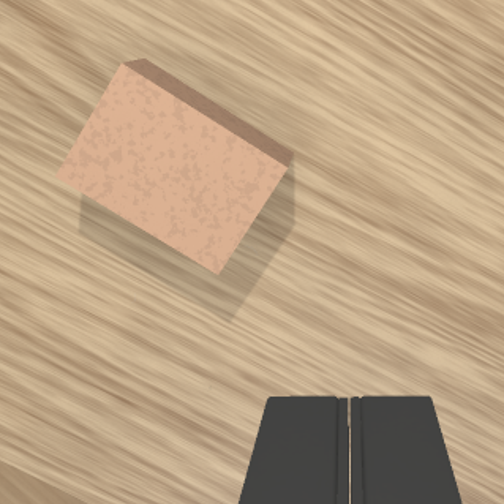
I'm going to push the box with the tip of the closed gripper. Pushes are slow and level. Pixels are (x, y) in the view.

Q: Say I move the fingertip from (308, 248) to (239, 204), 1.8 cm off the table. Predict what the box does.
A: It slides along with almost no turn.
